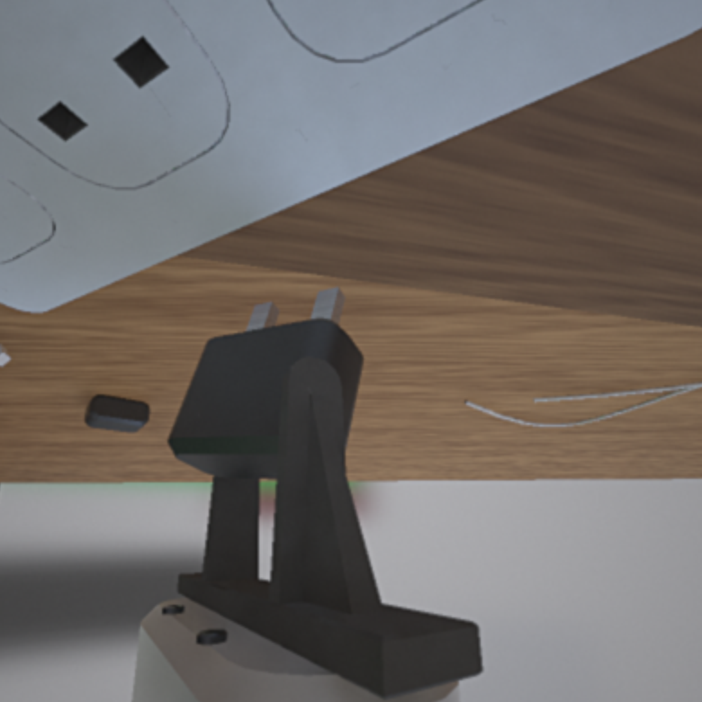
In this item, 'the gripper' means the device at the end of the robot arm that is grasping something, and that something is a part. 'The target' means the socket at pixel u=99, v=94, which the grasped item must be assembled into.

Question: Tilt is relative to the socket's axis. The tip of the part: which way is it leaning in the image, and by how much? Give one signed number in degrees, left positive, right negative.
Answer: -14°
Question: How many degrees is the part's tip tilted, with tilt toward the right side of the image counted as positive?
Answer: 14°
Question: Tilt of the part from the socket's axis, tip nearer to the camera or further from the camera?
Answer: further
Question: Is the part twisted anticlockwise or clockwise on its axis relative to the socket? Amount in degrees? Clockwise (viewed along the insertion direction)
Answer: 0°
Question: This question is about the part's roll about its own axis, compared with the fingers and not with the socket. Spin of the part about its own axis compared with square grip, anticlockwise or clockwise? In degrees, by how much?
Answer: 31° clockwise
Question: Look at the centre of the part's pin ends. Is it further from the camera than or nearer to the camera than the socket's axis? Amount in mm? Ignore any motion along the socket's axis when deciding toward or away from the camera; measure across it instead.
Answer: 35.2 mm further
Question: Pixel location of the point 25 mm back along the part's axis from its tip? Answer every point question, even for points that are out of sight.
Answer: (276, 375)
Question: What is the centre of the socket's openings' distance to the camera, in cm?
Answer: 10.4 cm
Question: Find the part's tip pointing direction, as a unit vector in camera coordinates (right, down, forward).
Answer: [0.18, -0.89, 0.42]
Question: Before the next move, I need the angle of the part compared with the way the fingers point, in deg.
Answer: 14
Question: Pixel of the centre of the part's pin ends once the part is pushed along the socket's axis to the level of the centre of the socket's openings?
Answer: (299, 265)
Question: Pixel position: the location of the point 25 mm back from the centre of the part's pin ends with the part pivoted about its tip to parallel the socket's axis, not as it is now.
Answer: (296, 382)
